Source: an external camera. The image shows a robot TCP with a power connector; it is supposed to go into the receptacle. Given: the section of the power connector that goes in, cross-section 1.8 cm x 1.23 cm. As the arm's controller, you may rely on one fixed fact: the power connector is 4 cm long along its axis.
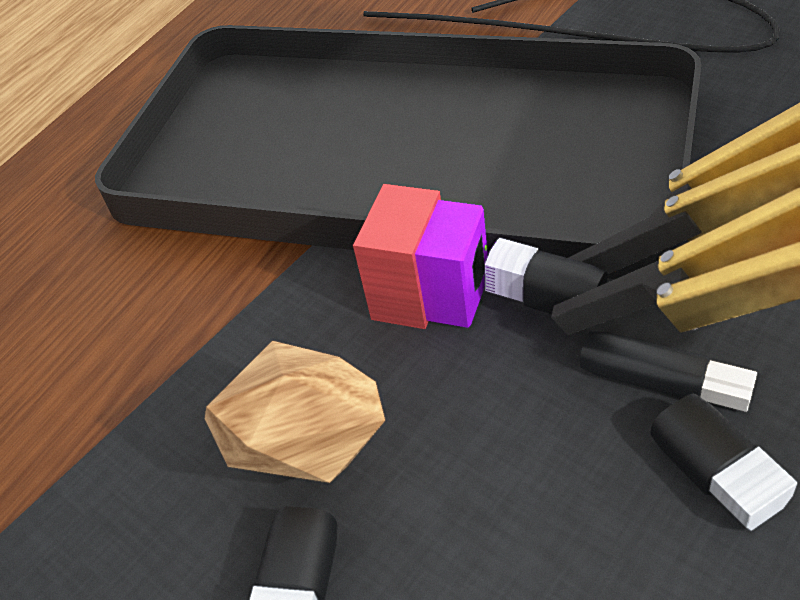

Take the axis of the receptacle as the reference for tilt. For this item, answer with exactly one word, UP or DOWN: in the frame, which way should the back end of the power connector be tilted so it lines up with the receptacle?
UP
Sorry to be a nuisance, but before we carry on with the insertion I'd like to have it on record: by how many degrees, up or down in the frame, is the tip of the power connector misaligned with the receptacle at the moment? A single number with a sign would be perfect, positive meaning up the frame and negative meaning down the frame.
+7°
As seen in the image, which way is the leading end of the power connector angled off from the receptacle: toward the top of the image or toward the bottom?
top
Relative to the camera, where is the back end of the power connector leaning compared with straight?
Toward the camera
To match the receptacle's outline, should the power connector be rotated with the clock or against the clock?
against
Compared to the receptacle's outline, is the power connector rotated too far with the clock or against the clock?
with
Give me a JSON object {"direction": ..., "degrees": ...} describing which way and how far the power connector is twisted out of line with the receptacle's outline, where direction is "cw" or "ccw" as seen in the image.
{"direction": "cw", "degrees": 6}
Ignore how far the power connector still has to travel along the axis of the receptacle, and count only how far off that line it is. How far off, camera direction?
3 mm too far from the camera.
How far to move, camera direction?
3 mm toward the camera.
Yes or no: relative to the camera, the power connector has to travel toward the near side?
Yes
